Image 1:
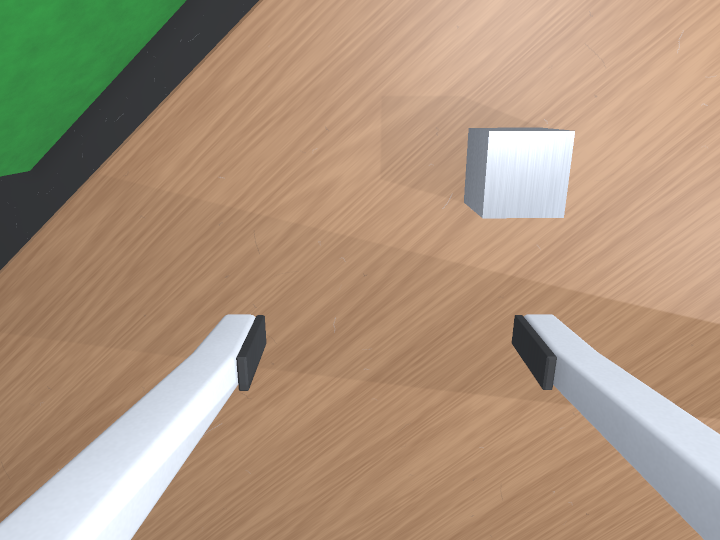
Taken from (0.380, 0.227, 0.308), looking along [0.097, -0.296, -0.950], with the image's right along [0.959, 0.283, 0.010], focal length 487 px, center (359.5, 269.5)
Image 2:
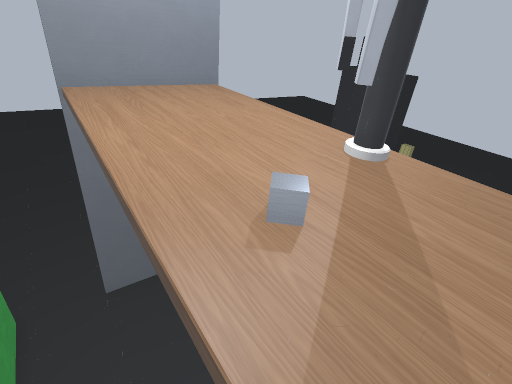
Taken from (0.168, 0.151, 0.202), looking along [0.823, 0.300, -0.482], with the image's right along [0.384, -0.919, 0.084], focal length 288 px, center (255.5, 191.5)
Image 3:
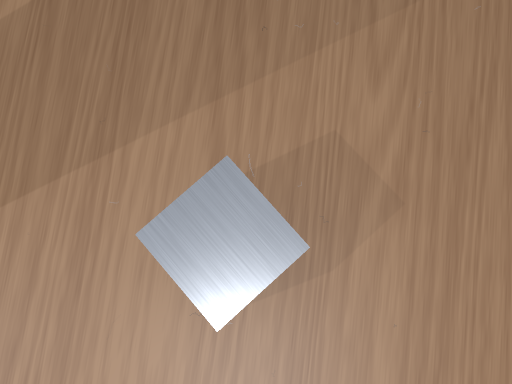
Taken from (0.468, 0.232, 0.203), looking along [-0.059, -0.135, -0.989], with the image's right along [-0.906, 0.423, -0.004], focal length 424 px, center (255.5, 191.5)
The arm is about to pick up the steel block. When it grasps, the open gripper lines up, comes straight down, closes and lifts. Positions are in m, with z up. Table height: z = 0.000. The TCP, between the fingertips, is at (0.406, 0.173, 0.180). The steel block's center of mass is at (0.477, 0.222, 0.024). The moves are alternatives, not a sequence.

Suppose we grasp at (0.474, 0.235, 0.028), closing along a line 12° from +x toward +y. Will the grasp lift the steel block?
Yes.

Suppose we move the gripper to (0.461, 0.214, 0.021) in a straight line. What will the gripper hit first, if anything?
The steel block

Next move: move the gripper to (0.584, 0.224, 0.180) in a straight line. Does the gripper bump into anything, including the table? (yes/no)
no

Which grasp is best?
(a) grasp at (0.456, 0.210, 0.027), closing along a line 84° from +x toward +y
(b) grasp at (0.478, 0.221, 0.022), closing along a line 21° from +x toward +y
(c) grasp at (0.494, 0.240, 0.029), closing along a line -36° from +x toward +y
(b)

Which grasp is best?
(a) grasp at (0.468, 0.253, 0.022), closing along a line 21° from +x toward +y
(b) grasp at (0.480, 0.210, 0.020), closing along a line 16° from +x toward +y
(b)

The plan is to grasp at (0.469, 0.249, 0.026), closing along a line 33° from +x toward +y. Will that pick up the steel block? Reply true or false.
false
